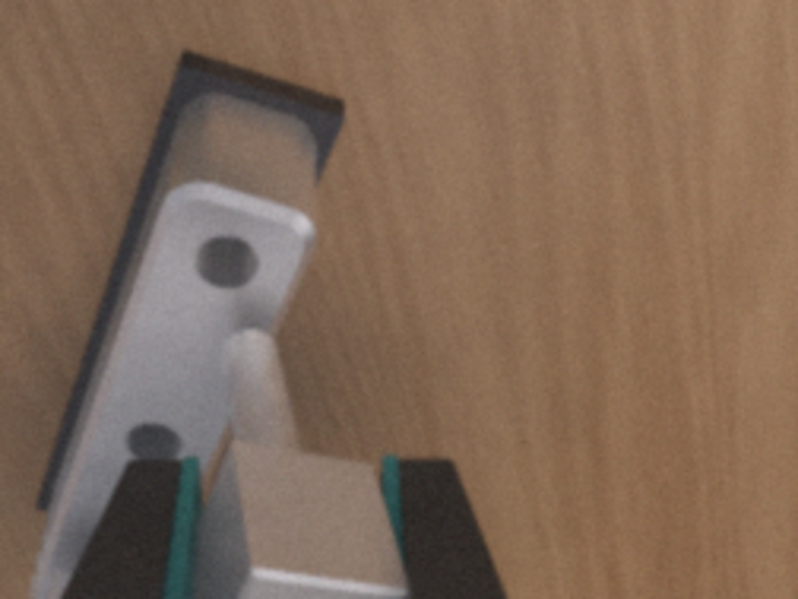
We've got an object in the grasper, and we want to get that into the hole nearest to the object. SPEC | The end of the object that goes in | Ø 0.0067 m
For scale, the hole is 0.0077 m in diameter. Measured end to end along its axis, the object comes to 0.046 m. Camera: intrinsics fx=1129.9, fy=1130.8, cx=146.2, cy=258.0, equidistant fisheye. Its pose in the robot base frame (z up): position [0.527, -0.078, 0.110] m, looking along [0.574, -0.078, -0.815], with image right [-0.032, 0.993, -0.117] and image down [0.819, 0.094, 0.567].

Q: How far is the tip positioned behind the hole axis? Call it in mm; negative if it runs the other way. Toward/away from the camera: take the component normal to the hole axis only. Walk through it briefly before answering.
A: Tip at [248, 349], hole at [226, 262]
Gap along the axis ≈ 3.2 mm
Pushed straight in, it lands at [249, 333]
Its miss has a component of 68.0 px away from the viewer
Scale that way ≈ 6.68 px/mm
Offset = 68.0 / 6.68 = 10.2 mm
Final answer: 10.2
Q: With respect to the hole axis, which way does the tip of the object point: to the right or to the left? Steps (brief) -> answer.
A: Tip at [248, 349]
30 mm back along its center line: [280, 516]
If it were straight, that would be at [233, 537]
The difference has a component of 44.8 px to the right
At about 10.0 px/mm, that's 44.8 / 10.0 = 4.5 mm
Its rear end leans asin(4.5 / 30) = 9° that way, so its tip points to the left
Final answer: left
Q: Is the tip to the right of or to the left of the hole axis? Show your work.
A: Tip at [248, 349], hole at [226, 262]
Gap along the axis ≈ 3.2 mm
Pushed straight in, it lands at [249, 333]
Its miss has a component of 28.6 px to the right
Scale that way ≈ 8.32 px/mm
Offset = 28.6 / 8.32 = 3.4 mm
Final answer: right
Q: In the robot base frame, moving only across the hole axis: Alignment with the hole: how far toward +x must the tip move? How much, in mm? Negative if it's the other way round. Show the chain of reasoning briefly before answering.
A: Move to the right ≈ -3.4 mm, along [-0.01, 1.00, 0.00]
Move away from the viewer ≈ -10.2 mm, along [1.00, 0.01, 0.00]
x: -3.4 × -0.01 + -10.2 × 1.0 = -10.2 mm
Final answer: -10.2
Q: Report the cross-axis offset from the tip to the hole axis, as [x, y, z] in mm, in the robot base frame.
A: [-10.1, -3.5, 0.0]
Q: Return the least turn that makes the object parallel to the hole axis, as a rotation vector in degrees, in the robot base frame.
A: [9, 6, 0]
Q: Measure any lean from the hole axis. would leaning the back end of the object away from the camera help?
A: yes
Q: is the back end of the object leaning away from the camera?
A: no
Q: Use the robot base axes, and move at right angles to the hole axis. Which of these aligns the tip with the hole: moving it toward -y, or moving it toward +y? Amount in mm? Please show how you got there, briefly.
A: Move to the right ≈ -3.4 mm, along [-0.01, 1.00, 0.00]
Move away from the viewer ≈ -10.2 mm, along [1.00, 0.01, 0.00]
y: -3.4 × 1.0 + -10.2 × 0.01 = -3.5 mm
Final answer: -y, 3.5 mm
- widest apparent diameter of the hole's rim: 65 px
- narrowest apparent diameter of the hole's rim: 53 px
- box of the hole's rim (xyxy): [194, 235, 259, 289]
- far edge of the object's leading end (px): [246, 366]
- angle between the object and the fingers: 10 degrees
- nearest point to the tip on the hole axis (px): [225, 278]
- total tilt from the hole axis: 10 degrees
